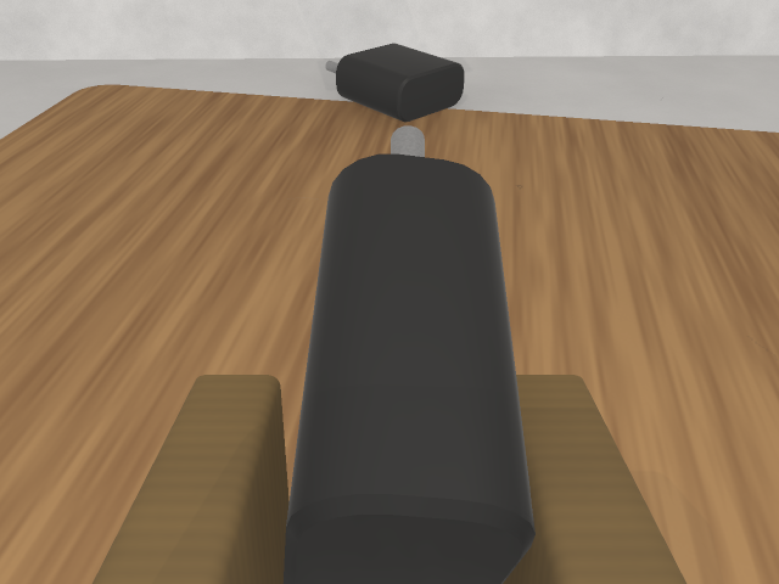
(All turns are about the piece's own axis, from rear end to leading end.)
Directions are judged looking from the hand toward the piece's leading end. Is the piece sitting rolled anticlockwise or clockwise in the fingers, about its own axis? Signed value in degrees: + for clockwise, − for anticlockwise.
8
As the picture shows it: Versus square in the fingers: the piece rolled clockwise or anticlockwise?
clockwise
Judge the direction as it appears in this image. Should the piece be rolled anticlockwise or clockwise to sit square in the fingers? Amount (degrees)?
anticlockwise, 8 degrees
